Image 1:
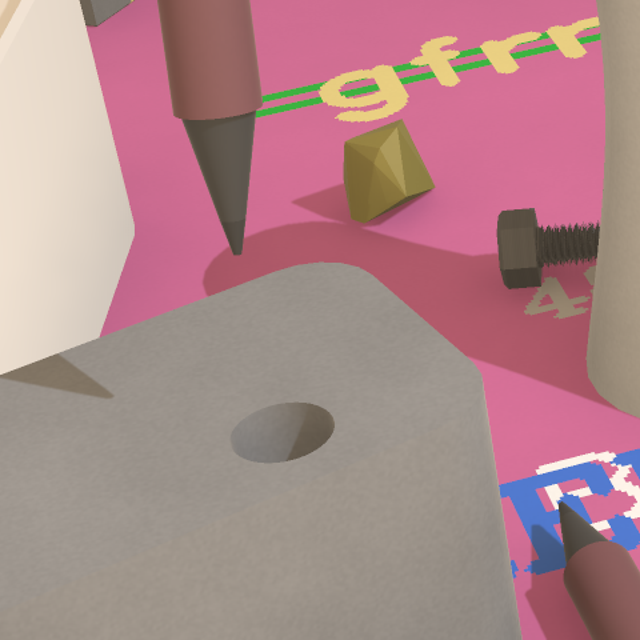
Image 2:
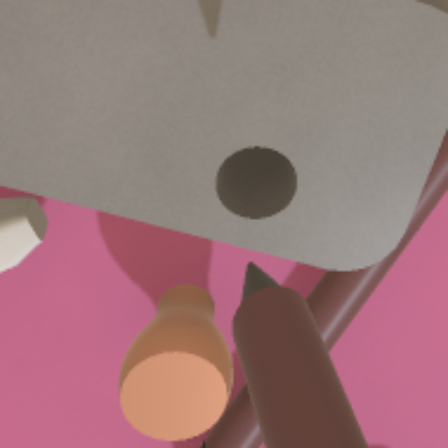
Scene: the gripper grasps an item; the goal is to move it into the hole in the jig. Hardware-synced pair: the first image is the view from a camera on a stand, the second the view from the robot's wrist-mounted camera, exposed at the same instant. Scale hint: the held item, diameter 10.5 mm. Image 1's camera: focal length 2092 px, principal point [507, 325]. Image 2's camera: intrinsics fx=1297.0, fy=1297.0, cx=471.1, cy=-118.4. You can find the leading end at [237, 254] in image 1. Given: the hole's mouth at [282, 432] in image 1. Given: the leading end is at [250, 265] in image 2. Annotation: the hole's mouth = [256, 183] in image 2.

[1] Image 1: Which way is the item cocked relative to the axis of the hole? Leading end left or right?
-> left
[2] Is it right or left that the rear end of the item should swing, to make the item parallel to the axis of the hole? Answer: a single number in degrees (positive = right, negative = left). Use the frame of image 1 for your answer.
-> -4
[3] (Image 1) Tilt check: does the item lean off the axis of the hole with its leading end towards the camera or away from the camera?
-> towards
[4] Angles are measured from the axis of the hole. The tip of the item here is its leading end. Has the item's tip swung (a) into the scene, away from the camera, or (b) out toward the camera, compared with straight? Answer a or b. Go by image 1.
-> b
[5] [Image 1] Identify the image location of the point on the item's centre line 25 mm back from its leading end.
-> [209, 46]
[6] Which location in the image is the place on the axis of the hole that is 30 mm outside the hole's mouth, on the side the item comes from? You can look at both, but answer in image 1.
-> [237, 222]
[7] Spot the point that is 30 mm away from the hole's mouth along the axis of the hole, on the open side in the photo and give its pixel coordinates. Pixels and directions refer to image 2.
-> [250, 290]
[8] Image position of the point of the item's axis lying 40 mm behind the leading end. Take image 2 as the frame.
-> [304, 415]
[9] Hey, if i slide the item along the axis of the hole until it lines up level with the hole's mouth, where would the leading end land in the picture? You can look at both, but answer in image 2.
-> [255, 177]
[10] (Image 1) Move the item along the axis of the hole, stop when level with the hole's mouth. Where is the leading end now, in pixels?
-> [275, 429]
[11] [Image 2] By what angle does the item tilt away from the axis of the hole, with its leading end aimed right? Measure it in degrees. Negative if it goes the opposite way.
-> -10
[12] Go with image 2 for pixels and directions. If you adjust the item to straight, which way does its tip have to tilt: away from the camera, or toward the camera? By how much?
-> Toward the camera, 8 degrees
